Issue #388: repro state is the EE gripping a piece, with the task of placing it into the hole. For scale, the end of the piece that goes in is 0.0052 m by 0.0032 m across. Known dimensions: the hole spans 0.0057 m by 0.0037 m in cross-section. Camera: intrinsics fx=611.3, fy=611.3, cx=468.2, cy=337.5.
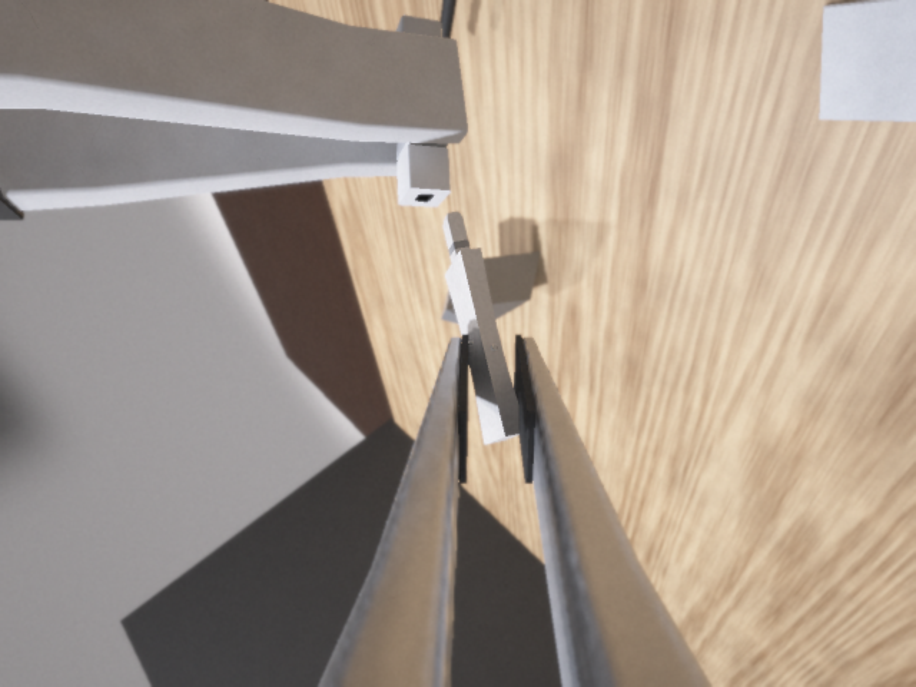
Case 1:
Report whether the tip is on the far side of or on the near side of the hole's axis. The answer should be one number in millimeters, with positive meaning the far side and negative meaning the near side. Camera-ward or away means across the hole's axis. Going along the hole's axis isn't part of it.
-31.4
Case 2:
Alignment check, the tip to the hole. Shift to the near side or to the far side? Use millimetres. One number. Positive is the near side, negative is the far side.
-31.4
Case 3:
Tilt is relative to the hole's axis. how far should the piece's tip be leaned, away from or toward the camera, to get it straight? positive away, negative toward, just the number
-7°
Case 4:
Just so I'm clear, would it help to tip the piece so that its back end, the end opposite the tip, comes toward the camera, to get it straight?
No
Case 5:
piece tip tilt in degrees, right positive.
-10
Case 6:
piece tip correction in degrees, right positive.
10
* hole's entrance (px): [424, 198]
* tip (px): [451, 215]
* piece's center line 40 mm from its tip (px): [497, 409]
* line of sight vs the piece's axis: 66°
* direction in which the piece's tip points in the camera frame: [-0.23, -0.95, 0.21]
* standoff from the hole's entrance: 15.0 mm
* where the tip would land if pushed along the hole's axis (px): [447, 144]
